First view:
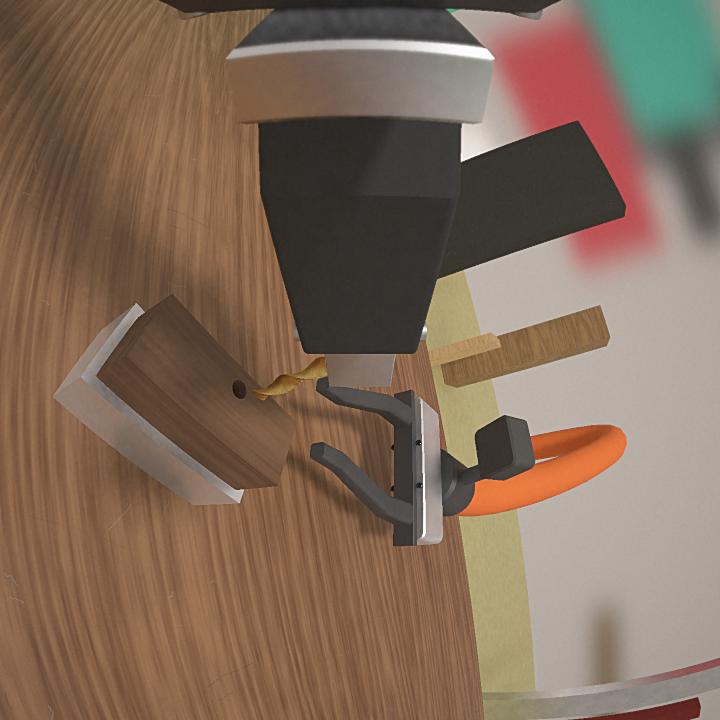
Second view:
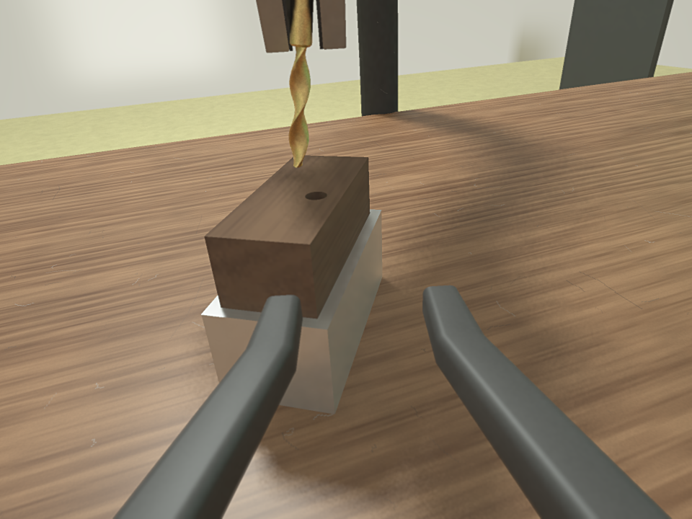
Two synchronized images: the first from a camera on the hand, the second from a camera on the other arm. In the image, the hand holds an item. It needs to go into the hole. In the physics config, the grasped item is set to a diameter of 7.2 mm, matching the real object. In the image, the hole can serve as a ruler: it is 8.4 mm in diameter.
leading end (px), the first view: (258, 395)
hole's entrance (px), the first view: (239, 389)
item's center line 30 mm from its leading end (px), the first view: (317, 368)
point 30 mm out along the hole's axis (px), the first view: (292, 372)
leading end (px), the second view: (298, 164)
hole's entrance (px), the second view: (316, 195)
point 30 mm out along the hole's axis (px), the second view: (308, 114)
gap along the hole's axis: 13 mm
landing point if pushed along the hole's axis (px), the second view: (301, 196)
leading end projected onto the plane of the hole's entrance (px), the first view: (238, 401)

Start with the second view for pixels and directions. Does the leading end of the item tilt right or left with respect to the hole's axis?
left

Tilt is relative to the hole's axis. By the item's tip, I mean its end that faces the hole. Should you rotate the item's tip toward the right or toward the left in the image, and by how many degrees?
Toward the right, 7°

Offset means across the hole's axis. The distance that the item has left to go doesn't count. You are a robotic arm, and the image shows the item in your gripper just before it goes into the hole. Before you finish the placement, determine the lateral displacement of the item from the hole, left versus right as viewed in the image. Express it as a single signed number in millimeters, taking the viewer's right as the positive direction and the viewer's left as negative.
-5 mm

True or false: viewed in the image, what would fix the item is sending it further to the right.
True
